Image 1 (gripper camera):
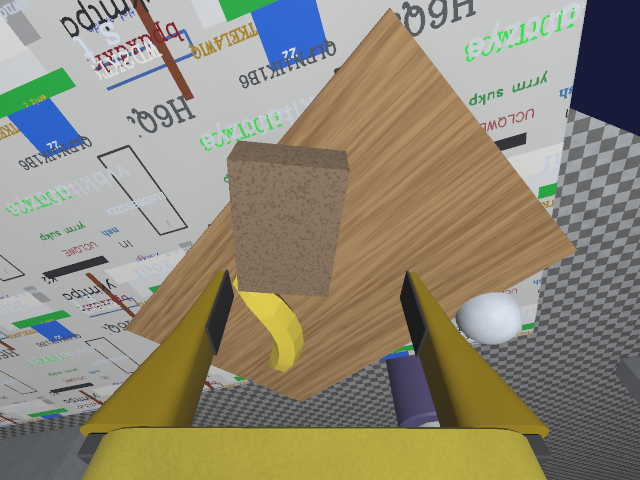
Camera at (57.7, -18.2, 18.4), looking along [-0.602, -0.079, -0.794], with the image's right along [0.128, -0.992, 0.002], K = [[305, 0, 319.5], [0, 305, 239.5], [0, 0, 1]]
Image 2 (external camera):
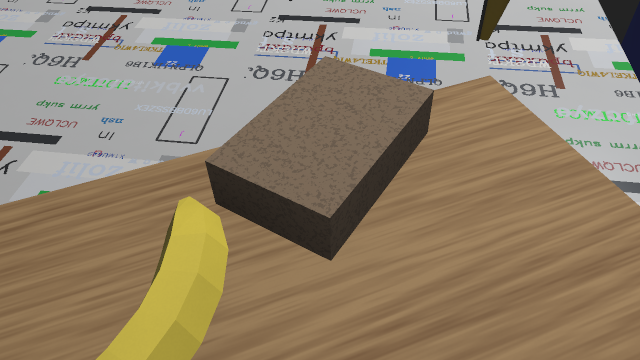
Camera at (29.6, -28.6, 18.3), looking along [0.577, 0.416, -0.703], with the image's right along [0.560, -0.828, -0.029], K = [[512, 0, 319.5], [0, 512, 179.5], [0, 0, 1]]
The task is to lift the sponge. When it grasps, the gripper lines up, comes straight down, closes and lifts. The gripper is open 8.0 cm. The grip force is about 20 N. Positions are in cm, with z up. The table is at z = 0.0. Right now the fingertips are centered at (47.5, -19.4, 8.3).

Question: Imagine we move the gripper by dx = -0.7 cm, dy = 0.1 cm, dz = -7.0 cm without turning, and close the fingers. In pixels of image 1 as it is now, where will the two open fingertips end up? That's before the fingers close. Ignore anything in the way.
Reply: (254, 214) and (375, 215)

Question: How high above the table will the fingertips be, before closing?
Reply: 1.3 cm

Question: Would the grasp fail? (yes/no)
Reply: yes

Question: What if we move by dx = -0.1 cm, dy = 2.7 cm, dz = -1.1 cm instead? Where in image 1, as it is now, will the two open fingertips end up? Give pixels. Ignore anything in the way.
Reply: (180, 262) and (344, 263)

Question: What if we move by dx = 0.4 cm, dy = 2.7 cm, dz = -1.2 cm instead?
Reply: (179, 254) and (344, 256)

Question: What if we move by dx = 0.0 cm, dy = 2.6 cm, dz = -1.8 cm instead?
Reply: (187, 253) and (345, 254)

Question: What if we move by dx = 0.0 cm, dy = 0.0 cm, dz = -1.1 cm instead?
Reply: (236, 267) and (397, 268)
